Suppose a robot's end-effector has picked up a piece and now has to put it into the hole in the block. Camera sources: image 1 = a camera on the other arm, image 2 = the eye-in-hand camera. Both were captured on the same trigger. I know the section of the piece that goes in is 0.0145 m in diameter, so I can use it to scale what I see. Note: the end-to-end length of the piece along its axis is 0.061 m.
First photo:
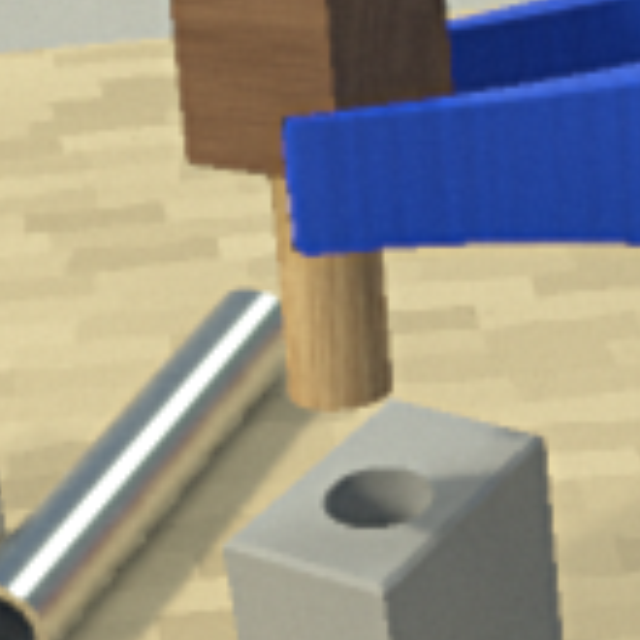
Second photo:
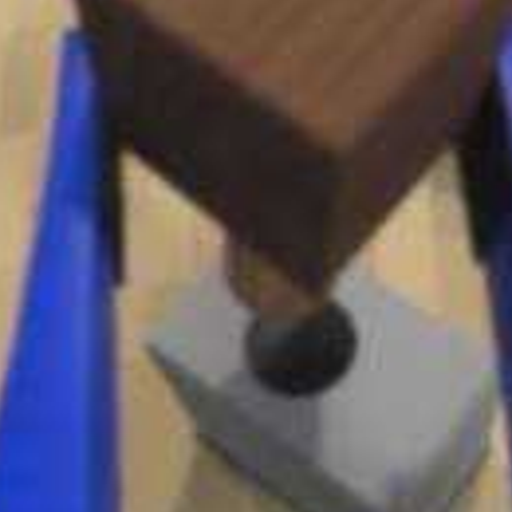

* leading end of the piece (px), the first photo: [341, 391]
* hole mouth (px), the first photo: [378, 497]
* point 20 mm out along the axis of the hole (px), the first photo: [362, 377]
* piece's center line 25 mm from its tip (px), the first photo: [327, 219]
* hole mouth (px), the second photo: [299, 343]
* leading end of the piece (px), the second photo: [281, 265]
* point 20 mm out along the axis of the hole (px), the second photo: [282, 283]
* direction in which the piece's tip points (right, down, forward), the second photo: [0.03, 0.51, 0.86]
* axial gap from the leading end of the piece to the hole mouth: 18.4 mm
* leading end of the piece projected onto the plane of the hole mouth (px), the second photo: [297, 322]
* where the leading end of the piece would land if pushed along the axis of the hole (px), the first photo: [356, 501]
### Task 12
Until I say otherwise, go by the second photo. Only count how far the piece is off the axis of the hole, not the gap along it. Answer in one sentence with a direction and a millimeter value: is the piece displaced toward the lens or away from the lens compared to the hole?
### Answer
It is displaced 3.2 mm away from the lens.
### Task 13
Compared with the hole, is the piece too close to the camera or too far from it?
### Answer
Too far
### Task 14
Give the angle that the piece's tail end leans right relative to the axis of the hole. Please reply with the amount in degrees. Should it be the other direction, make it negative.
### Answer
8
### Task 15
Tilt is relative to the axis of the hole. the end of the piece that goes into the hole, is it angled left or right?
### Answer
left
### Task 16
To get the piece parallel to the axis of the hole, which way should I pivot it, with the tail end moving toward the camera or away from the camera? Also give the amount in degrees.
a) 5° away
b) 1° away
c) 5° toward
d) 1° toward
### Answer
a
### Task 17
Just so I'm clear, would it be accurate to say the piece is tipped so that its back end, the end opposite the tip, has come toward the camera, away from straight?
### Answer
Yes
